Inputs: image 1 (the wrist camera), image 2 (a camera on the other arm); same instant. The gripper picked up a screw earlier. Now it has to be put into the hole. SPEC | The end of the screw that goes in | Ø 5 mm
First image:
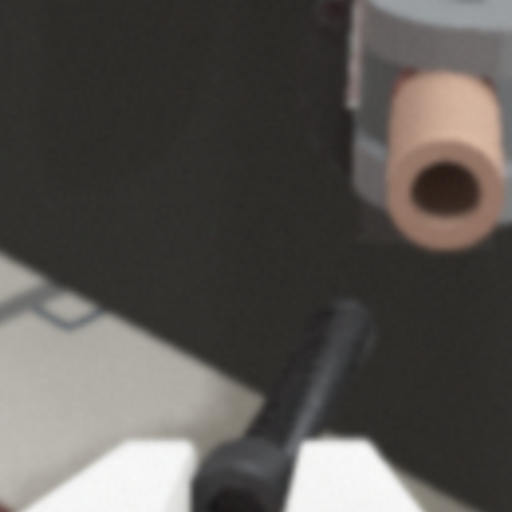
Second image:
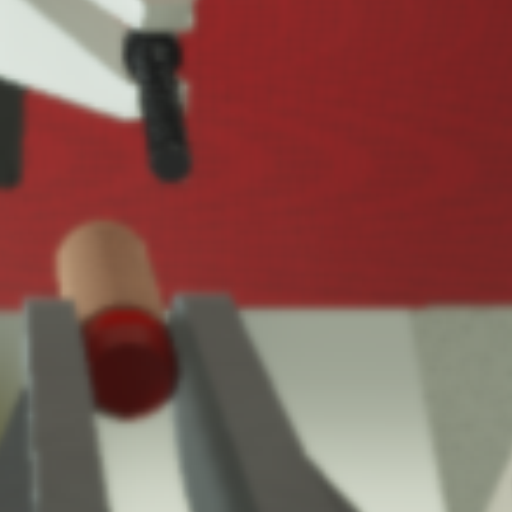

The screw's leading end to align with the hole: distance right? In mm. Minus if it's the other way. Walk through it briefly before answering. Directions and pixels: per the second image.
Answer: Leading end at (171, 166), hole at (102, 263)
Gap along the axis ≈ 8.6 mm
Pushed straight in, it lands at (183, 195)
Its miss has a component of 97.5 px right
Scale that way ≈ 9.69 px/mm
Offset = 97.5 / 9.69 = 10.1 mm
Final answer: -10.1
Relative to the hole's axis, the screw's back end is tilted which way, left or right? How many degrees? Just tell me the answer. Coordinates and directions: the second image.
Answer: Right, 6 deg
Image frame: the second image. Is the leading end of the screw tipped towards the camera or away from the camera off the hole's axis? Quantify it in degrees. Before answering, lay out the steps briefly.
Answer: Leading end at (171, 166)
20 mm back along its center line: (156, 78)
If it were straight, that would be at (147, 110)
The difference has a component of 29.1 px towards the camera
At about 7.74 px/mm, that's 29.1 / 7.74 = 3.8 mm
Its back end leans asin(3.8 / 20) = 11° that way, so its leading end points away from the camera
Final answer: Away, 11 deg
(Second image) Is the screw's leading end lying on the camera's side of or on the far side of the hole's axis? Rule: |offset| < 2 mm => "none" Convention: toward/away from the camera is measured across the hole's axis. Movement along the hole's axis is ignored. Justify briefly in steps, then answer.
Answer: The second image: leading end at (171, 166), hole at (102, 263)
The first image: leading end at (344, 328), hole at (445, 194)
Let g be the gap along the axis, d the offset away from the second image's camera, and s the offset to the right in the second image
s ≈ 10.1 mm
In the second image it looks 8.6 mm out along the axis: 0.42 g - 0.91 d + 0.08 s = 8.6
In the first image it looks 10.2 mm out along the axis: 0.35 g + 0.34 d + 0.87 s = 10.2
Solving: g = 8.5 mm, d = -4.6 mm
Final answer: Camera's side
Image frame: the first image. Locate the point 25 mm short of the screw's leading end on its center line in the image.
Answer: (253, 484)
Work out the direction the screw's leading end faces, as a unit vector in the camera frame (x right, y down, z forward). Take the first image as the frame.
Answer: [0.21, -0.40, 0.89]
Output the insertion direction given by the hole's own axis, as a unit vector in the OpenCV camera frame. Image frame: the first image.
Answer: [0.00, -0.37, 0.93]
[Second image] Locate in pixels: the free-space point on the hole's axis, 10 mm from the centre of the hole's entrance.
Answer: (94, 225)
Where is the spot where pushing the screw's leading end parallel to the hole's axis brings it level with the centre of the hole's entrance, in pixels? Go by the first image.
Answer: (347, 285)
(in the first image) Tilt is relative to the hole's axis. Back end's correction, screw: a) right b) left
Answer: a
